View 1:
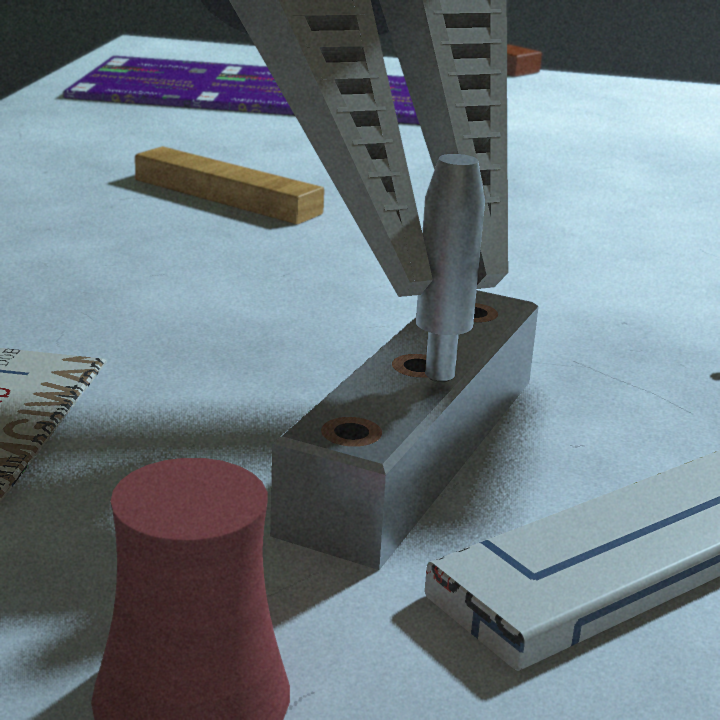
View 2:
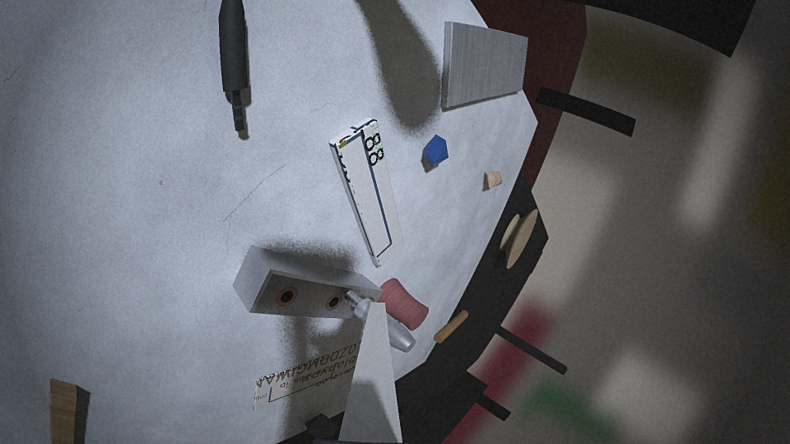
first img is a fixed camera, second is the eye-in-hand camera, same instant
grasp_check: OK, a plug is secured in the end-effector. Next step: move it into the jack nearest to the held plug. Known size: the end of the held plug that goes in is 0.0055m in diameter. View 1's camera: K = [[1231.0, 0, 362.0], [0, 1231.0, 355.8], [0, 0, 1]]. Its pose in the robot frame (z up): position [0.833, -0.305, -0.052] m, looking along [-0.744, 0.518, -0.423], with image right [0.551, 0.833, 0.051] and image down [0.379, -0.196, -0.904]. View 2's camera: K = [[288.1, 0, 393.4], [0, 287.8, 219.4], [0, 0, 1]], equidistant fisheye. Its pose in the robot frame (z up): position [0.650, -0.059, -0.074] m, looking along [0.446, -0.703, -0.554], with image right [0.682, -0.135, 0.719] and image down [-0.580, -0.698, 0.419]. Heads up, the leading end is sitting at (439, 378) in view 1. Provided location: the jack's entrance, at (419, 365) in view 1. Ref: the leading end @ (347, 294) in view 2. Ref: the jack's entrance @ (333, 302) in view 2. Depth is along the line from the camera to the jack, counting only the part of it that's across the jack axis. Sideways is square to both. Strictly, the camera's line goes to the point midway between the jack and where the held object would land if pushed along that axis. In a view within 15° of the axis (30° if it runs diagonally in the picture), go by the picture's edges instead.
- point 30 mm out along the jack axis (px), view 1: (430, 215)
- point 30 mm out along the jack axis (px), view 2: (376, 341)
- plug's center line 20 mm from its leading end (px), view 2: (375, 318)
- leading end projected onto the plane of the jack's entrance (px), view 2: (346, 292)
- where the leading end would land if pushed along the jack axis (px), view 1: (439, 383)

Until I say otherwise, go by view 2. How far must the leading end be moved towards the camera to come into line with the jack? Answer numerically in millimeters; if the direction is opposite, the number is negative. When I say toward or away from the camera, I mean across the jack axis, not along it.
2

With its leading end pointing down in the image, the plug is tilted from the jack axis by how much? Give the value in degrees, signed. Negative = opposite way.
0

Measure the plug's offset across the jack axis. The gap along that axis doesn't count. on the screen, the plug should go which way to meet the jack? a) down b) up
a

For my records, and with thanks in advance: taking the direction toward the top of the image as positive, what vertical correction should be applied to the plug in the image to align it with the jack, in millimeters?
-8 mm

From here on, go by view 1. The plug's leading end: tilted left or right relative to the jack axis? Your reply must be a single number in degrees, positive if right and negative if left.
0
